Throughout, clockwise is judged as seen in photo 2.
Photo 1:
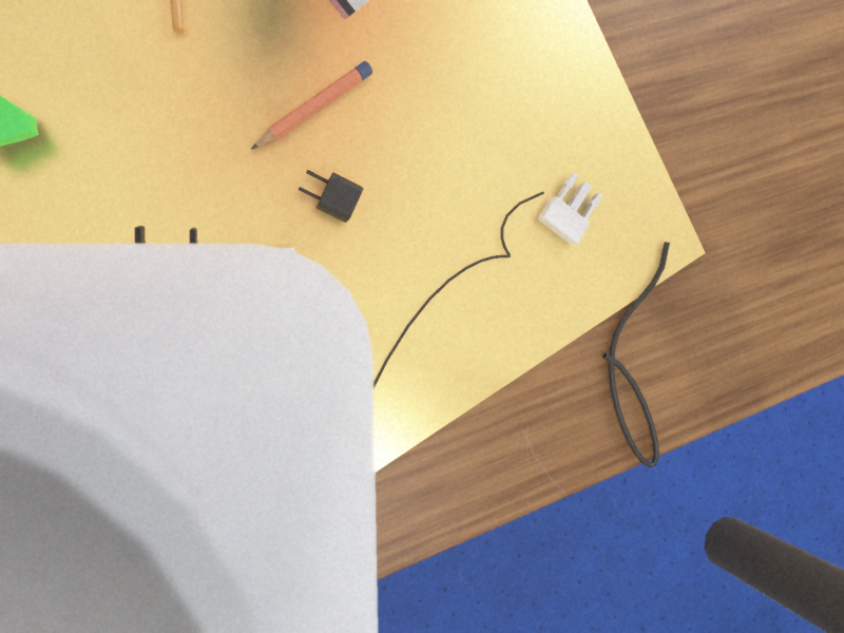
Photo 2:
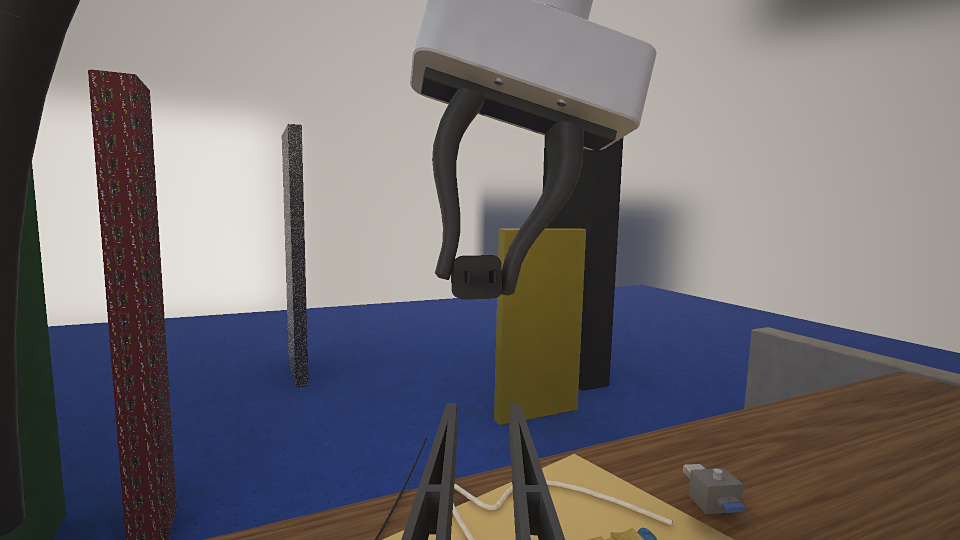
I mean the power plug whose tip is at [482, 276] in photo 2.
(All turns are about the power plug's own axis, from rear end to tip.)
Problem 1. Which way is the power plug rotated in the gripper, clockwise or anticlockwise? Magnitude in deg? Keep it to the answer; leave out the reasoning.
16° anticlockwise
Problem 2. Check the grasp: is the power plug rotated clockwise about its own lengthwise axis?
no
